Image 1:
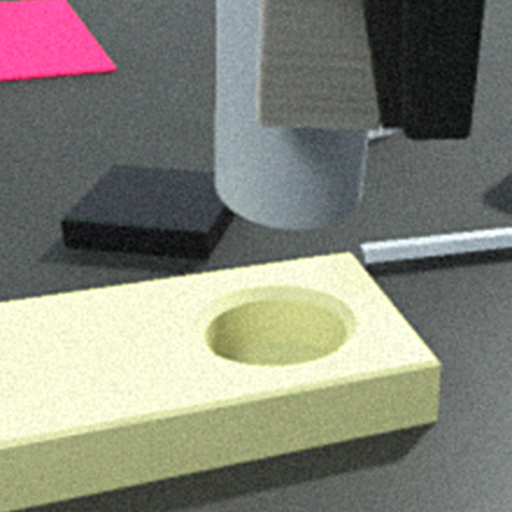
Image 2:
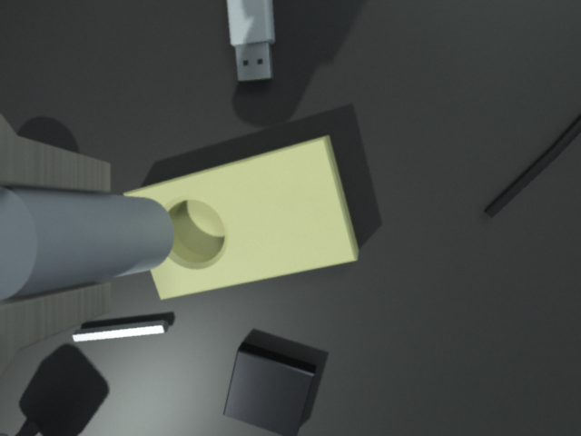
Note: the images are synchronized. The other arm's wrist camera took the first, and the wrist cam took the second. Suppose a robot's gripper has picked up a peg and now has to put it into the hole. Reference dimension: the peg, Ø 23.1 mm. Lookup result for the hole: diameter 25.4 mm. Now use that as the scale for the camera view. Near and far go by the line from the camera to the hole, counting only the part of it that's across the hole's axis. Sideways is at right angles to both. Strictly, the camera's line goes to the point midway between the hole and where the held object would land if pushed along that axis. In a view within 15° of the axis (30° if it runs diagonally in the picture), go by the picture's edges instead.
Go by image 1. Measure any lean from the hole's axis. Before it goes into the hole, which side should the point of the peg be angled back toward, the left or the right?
It should be angled back toward the right.
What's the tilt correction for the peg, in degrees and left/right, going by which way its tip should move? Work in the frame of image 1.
4° right
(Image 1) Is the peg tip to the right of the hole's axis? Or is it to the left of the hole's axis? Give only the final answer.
right
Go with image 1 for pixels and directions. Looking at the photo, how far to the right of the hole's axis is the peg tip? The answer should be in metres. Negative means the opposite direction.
0.003
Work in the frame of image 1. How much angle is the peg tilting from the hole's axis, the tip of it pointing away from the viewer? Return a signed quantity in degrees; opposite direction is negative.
13
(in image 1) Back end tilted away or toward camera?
toward
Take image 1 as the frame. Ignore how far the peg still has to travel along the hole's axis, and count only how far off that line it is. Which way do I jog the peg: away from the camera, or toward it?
away
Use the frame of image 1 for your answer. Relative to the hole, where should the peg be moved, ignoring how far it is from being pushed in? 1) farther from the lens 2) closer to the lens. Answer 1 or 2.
1
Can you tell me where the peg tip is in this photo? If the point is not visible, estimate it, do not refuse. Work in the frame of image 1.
(289, 184)
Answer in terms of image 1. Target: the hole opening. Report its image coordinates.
(275, 323)
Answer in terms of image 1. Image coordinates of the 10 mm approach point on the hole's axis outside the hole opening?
(273, 273)
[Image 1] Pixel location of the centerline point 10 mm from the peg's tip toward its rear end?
(292, 129)
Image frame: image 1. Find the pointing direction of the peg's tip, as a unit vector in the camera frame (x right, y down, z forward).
[-0.14, 0.70, 0.70]
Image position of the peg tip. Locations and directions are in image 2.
(141, 234)
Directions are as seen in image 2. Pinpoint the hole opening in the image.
(191, 233)
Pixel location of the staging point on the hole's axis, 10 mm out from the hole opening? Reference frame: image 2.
(180, 240)
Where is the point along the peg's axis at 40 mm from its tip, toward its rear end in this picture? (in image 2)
(31, 240)
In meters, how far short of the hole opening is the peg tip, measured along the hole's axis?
0.030 m
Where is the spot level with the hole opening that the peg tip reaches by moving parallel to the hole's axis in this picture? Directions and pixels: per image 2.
(183, 213)
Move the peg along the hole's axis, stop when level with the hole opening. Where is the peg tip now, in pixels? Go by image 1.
(293, 344)
